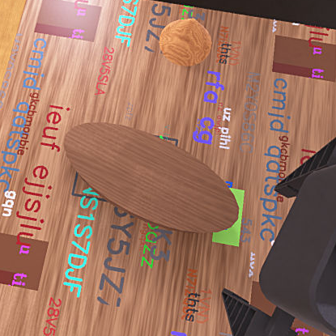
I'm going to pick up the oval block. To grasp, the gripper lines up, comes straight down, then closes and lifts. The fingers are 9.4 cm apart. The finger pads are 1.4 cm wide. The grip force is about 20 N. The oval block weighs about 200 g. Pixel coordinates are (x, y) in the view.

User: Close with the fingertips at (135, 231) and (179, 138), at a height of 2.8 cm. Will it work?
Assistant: Yes
